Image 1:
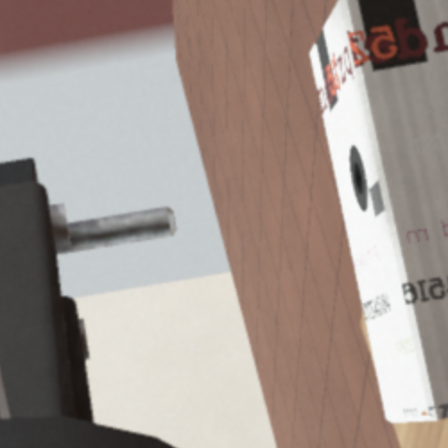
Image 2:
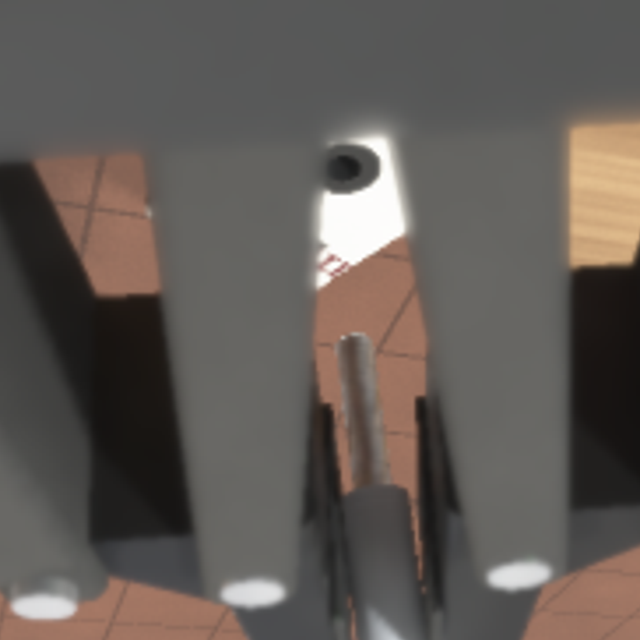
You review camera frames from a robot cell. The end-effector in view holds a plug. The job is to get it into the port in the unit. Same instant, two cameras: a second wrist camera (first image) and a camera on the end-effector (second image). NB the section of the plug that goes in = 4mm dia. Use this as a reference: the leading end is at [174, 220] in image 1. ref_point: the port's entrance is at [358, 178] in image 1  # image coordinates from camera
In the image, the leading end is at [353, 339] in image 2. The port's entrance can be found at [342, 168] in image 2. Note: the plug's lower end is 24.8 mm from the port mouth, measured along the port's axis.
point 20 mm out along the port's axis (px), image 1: [207, 204]
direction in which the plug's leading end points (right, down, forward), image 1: [0.97, -0.16, -0.18]
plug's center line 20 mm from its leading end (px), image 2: [376, 516]
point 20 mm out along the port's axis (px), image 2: [351, 314]
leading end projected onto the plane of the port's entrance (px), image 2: [342, 154]
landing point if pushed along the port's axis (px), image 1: [363, 188]

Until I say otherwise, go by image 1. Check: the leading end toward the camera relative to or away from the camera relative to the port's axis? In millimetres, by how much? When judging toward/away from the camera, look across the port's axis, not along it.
1.9 mm toward

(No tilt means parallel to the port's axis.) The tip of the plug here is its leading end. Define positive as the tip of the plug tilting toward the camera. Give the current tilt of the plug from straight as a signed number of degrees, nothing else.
7
